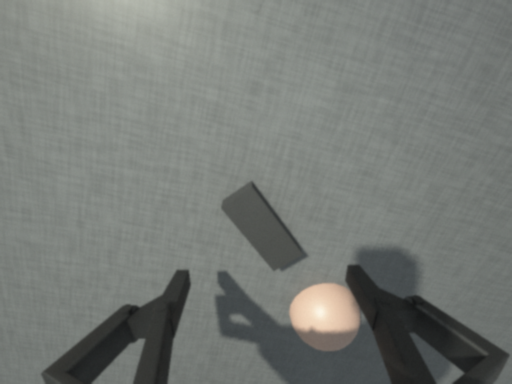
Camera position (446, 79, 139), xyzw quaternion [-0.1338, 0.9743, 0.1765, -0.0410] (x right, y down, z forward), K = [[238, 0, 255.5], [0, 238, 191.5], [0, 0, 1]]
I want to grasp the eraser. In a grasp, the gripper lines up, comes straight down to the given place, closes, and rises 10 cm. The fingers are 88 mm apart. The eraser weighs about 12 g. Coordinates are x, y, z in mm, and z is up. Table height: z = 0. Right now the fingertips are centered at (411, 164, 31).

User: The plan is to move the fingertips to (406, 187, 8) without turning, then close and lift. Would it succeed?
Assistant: No.

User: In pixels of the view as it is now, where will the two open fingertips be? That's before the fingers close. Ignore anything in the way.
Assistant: (199, 282) and (326, 278)

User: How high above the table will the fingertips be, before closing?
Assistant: 8 mm
